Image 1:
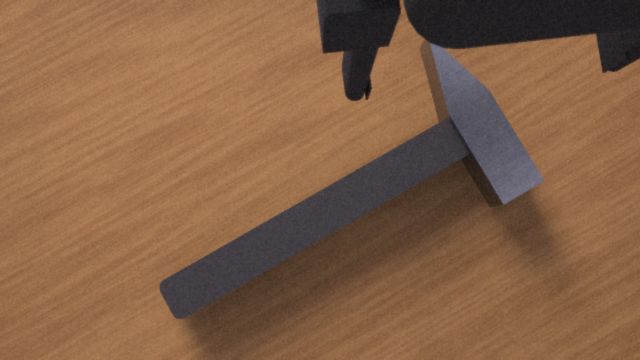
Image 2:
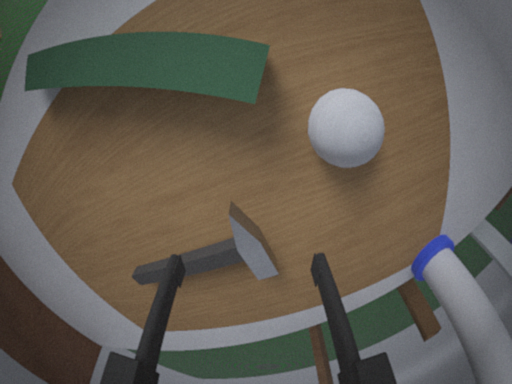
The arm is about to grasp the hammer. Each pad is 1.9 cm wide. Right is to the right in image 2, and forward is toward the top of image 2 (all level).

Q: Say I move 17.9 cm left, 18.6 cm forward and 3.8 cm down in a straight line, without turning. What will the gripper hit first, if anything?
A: The plastic bar
